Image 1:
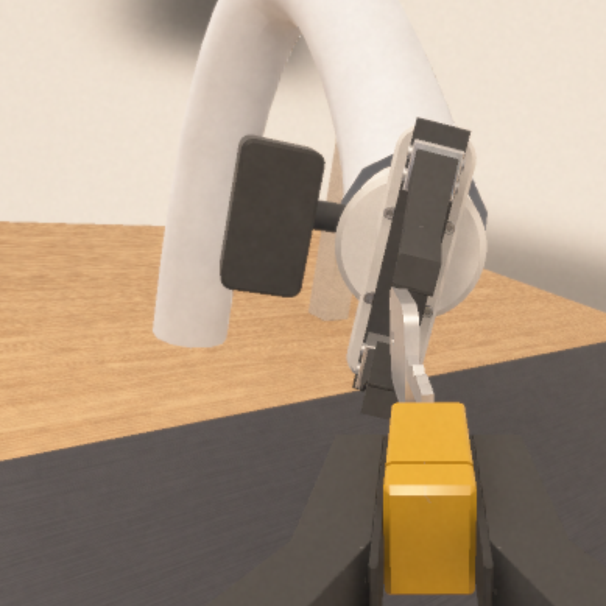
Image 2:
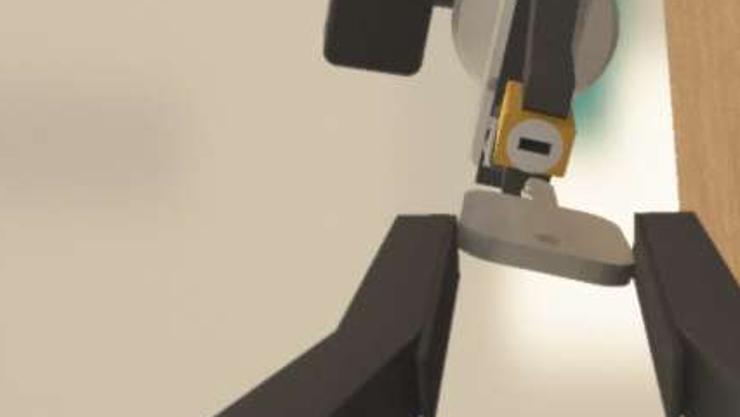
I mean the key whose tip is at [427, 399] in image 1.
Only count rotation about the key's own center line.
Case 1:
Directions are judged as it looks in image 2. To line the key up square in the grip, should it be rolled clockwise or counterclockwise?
counterclockwise
